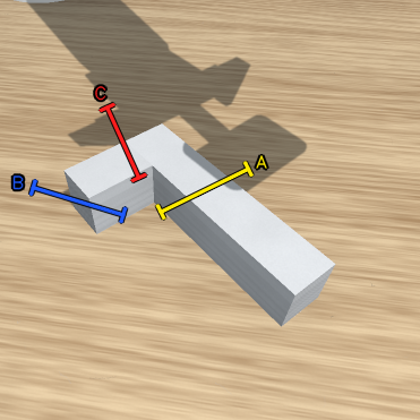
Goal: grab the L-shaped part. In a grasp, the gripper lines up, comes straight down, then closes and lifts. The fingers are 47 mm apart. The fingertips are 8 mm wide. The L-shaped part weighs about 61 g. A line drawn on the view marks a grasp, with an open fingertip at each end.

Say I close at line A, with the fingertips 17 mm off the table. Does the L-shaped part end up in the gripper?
Yes
